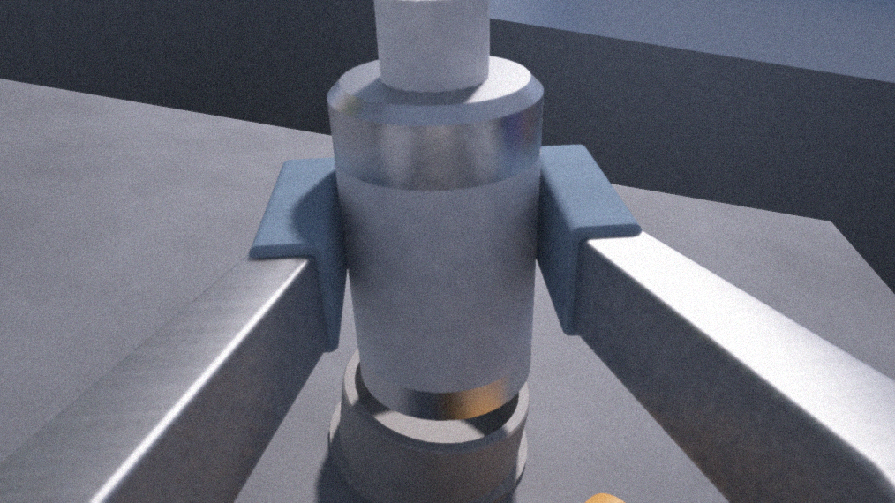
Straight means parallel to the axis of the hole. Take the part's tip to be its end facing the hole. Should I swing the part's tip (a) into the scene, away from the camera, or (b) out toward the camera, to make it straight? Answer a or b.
b

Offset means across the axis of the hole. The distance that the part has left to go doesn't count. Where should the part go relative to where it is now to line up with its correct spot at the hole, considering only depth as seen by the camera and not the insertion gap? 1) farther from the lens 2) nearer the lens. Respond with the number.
1

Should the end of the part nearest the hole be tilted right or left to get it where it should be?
left

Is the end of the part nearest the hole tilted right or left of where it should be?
right

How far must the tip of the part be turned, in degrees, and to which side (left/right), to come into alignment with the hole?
8.8 degrees, left

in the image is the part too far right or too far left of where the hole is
too far right

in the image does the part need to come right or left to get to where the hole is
left
